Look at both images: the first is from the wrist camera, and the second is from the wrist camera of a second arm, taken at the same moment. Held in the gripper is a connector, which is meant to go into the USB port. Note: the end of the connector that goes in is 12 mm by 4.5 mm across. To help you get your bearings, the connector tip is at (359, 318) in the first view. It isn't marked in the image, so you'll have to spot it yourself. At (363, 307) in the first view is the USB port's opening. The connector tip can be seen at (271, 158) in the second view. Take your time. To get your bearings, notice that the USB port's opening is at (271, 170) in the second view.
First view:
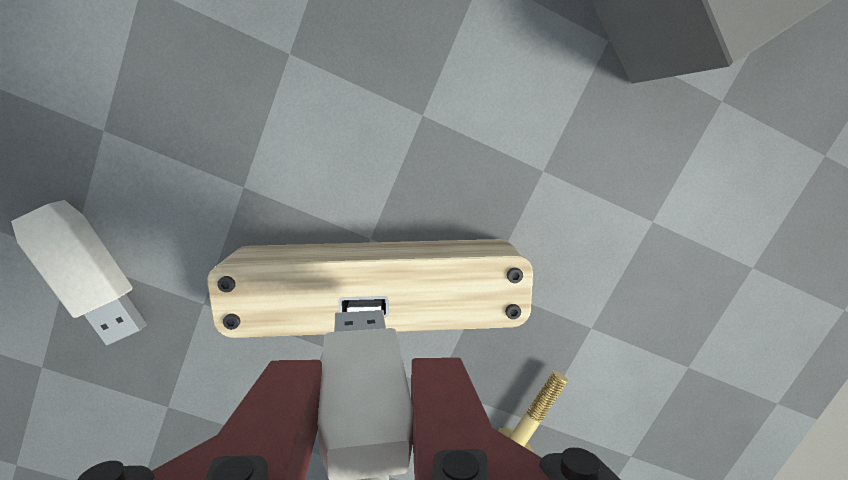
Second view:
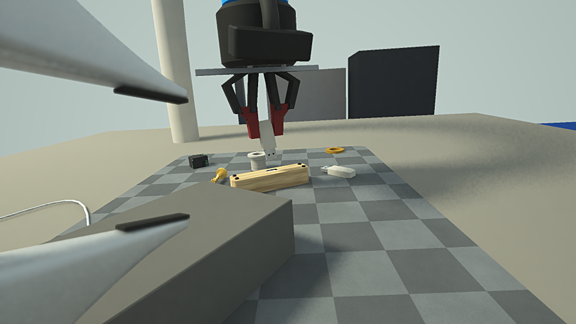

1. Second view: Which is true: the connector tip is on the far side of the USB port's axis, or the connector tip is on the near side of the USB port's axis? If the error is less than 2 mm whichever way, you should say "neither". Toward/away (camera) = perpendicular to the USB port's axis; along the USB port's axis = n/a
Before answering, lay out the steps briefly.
The second view: tip at (271, 158), USB port at (271, 170)
The first view: tip at (359, 318), USB port at (363, 307)
Let g be the gap along the axis, d the offset away from the second view's camera, and s the offset to the right in the second view
s ≈ 1.0 mm
In the second view it looks 12.8 mm out along the axis: 0.96 g + 0.29 d = 12.8
In the first view it looks 2.9 mm out along the axis: 0.41 g + 0.91 d - 0.1 s = 2.9
Solving: g = 14.3 mm, d = -3.1 mm
Answer: Near side
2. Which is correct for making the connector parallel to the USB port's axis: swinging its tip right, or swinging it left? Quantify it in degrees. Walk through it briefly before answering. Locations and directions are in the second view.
Tip at (271, 158)
30 mm back along its center line: (266, 133)
If it were straight, that would be at (269, 132)
The difference has a component of 3.7 px left
At about 0.9 px/mm, that's 3.7 / 0.9 = 4.1 mm
Its rear end leans asin(4.1 / 30) = 8° that way, so its tip points right
Answer: Left, 8°
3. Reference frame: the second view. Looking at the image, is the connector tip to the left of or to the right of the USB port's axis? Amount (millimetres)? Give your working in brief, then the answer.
Tip at (271, 158), USB port at (271, 170)
Gap along the axis ≈ 14.4 mm
Pushed straight in, it lands at (272, 170)
Its miss has a component of 0.9 px right
Scale that way ≈ 0.87 px/mm
Offset = 0.9 / 0.87 = 1.0 mm
Answer: Right, 1.0 mm
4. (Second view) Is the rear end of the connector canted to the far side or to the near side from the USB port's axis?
Far side
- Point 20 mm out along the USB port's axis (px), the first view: (357, 341)
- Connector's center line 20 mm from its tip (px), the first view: (362, 367)
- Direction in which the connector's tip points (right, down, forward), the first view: [-0.17, -0.34, 0.92]
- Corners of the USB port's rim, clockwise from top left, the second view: (266, 170), (276, 168), (277, 169), (267, 171)
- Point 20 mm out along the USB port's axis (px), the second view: (270, 153)
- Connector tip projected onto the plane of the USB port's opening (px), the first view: (363, 296)
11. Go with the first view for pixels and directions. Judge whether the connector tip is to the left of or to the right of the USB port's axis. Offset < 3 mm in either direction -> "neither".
neither
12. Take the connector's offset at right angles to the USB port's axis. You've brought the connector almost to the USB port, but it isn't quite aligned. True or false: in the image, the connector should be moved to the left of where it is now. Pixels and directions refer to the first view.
False
